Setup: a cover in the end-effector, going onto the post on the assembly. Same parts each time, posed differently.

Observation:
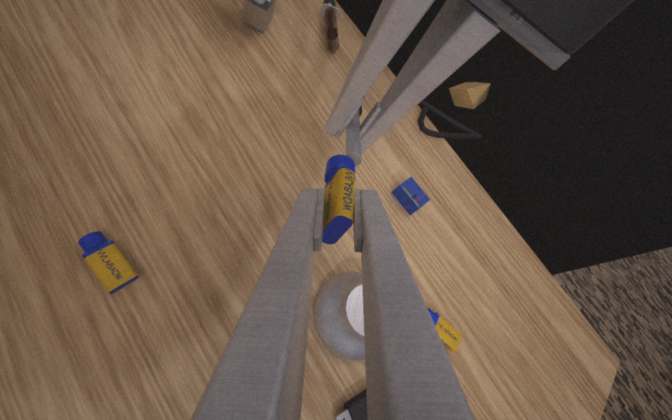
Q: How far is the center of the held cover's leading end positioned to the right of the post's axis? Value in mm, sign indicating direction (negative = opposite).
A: -5.4
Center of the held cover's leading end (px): (340, 166)

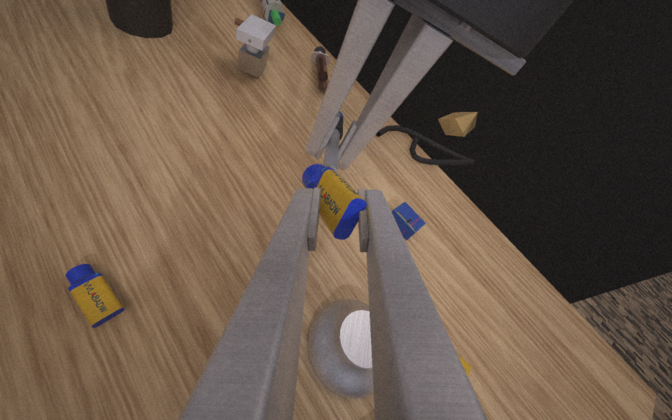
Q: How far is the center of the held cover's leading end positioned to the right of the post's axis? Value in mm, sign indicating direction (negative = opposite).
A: -5.6
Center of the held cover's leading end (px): (315, 177)

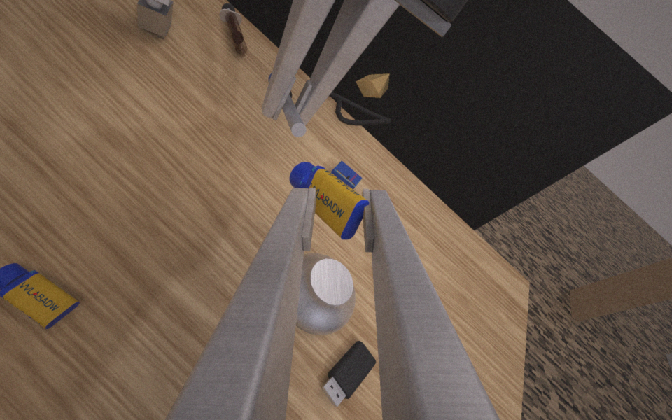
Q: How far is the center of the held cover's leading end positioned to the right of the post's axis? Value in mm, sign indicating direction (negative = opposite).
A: -5.9
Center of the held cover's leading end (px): (302, 175)

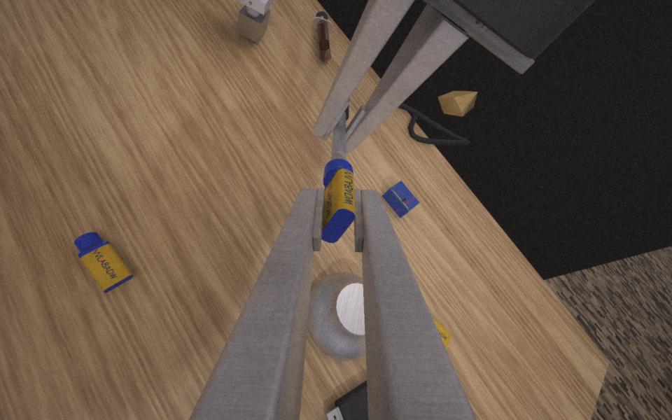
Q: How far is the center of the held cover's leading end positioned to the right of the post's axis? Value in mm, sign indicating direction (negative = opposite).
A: 0.0
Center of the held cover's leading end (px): (338, 171)
